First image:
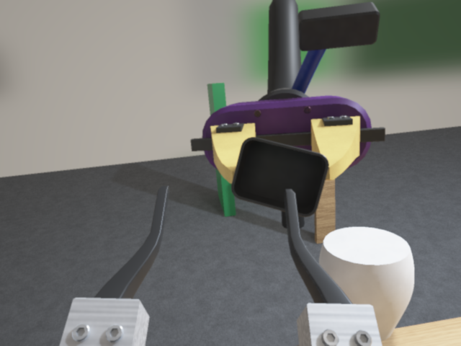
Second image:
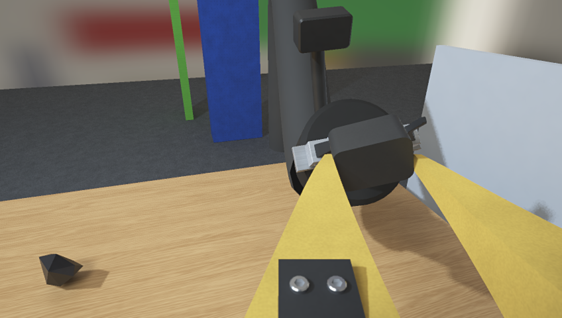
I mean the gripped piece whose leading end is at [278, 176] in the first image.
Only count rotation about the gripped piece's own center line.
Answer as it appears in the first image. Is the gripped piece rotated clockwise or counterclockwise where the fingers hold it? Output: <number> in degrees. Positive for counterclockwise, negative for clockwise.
-17.1

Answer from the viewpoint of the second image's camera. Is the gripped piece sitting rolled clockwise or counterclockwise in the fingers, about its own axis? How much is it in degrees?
Counterclockwise, 17.1°

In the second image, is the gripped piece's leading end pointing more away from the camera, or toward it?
Away

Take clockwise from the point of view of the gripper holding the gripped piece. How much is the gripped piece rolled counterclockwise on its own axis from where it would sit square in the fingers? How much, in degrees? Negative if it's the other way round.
17.1
